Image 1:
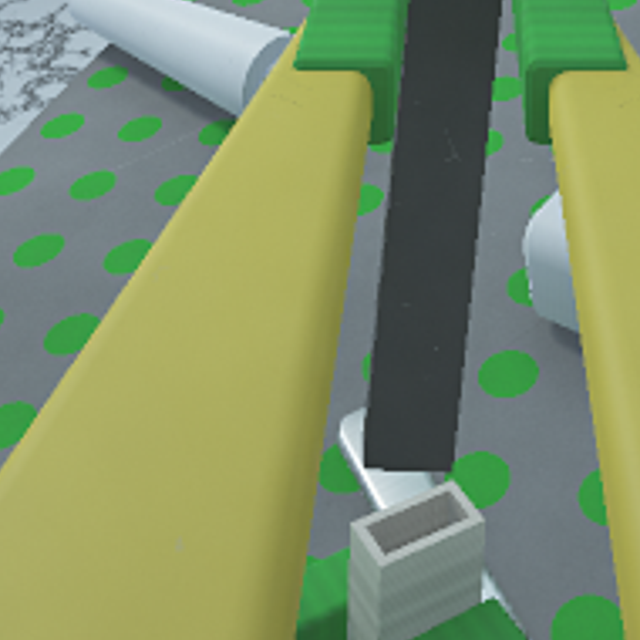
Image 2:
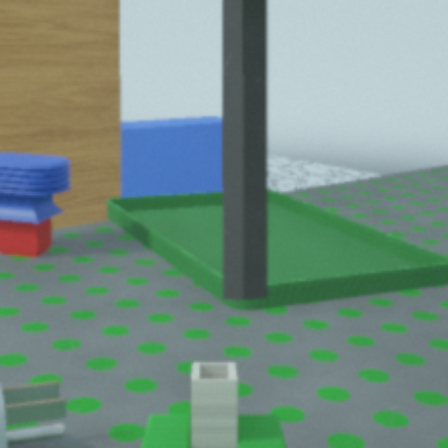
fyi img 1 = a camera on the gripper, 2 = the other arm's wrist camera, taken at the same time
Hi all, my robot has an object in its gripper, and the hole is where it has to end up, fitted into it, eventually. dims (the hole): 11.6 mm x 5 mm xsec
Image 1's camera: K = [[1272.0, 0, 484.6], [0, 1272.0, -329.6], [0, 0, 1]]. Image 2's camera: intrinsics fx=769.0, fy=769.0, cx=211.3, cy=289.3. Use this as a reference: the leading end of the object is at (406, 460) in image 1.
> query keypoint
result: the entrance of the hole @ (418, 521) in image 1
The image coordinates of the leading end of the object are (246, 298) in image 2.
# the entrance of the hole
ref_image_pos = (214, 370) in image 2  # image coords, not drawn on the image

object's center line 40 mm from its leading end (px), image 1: (442, 113)
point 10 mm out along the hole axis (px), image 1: (420, 442)
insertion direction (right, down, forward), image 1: [-0.04, 0.99, 0.10]
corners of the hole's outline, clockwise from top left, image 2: (199, 363), (227, 363), (229, 378), (198, 378)
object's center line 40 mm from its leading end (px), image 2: (245, 53)
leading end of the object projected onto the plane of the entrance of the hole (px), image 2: (245, 377)
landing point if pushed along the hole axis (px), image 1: (403, 568)
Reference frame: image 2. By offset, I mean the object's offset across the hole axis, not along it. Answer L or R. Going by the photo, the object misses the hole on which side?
R
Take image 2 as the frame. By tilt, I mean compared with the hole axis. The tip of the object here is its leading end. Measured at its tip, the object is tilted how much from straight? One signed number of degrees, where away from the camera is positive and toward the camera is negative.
-5°
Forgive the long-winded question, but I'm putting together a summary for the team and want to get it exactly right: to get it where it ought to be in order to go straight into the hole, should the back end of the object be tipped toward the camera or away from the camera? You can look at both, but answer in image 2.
Toward
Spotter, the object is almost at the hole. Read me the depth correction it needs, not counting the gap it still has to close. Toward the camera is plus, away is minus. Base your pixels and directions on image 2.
-4.8 mm
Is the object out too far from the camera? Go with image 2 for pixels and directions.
No
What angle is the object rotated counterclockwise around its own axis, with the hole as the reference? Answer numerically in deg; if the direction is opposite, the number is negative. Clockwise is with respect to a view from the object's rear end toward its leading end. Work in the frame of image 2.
-27
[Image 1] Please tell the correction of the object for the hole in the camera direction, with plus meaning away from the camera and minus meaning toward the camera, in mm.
+7.0 mm
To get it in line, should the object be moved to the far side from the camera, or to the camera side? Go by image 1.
To the far side from the camera, 7.0 mm.
